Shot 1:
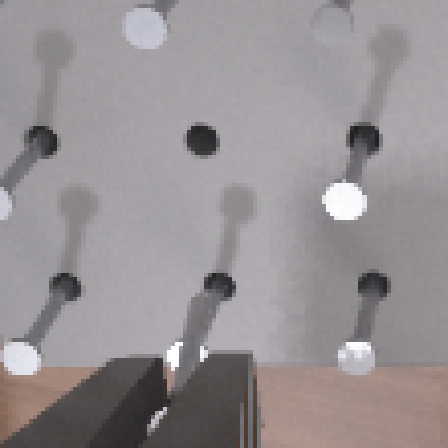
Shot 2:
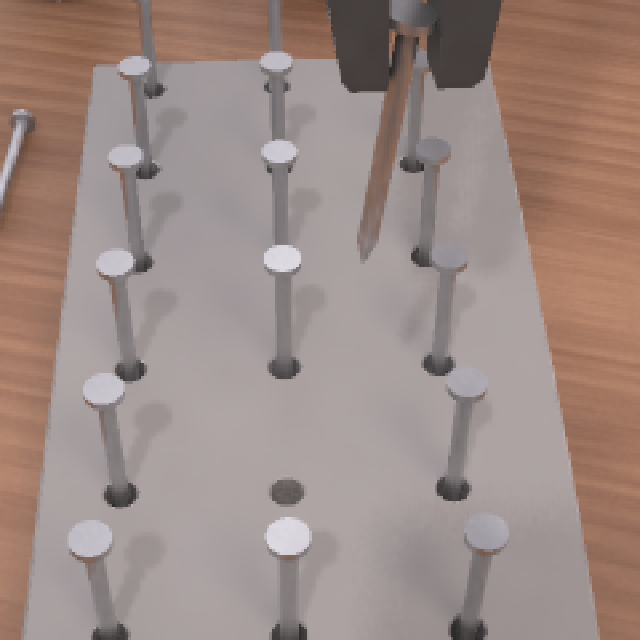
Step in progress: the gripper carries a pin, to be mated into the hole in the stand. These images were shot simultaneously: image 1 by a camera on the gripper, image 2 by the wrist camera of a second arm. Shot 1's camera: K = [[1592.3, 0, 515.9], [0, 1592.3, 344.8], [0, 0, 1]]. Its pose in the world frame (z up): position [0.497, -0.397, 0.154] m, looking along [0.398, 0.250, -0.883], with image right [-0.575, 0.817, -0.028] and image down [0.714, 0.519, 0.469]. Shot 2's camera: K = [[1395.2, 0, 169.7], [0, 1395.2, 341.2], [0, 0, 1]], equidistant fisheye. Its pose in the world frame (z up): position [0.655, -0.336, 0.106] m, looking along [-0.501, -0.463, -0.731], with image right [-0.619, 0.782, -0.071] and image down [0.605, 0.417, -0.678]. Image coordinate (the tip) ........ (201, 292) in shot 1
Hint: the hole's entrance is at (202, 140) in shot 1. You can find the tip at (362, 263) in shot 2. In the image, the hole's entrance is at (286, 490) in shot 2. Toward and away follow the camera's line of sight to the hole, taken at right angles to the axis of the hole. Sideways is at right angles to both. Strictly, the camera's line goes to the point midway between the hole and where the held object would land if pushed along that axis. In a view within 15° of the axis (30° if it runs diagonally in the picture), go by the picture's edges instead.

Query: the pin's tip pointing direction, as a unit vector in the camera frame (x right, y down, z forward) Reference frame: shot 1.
[-0.10, -0.44, 0.89]

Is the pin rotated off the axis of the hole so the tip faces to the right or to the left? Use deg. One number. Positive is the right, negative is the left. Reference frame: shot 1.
-5.4

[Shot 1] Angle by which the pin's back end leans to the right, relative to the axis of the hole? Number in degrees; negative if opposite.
5.4

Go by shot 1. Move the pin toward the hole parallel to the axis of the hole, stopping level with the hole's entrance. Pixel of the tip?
(266, 153)

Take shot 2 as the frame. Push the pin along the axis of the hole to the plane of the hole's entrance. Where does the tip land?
(352, 500)

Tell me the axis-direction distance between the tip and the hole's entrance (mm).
37.8

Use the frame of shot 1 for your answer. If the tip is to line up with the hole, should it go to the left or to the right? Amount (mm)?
7.3 mm left

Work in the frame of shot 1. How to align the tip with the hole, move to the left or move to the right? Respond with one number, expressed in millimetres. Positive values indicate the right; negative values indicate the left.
-7.3

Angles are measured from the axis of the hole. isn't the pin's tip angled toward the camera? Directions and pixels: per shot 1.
no

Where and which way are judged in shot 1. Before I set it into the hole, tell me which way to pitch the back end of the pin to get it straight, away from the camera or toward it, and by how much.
Away from the camera by 5.3°

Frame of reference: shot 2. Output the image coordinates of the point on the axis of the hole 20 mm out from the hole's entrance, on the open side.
(285, 376)

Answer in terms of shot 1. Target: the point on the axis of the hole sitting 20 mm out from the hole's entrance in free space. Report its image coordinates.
(164, 207)

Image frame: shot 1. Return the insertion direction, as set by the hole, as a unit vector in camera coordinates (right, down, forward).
[0.03, -0.47, 0.88]

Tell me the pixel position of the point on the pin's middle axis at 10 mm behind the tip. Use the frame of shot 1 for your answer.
(193, 336)

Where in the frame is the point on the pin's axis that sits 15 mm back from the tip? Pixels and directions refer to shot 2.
(388, 137)
